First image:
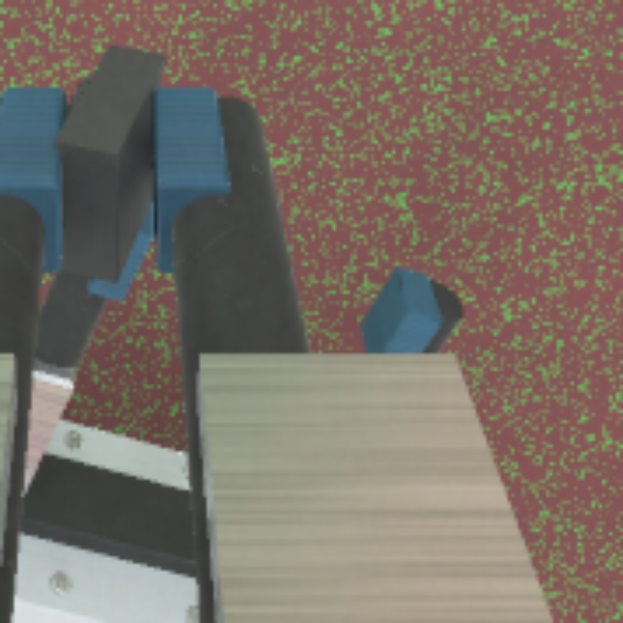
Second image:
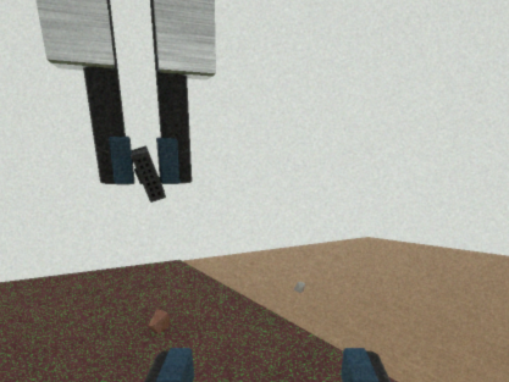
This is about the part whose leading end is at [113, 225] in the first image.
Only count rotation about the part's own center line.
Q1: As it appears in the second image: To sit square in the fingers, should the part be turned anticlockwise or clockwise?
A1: clockwise
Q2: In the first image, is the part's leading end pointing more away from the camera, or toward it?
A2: away
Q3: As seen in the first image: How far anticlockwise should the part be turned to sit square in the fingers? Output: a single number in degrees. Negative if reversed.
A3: 18
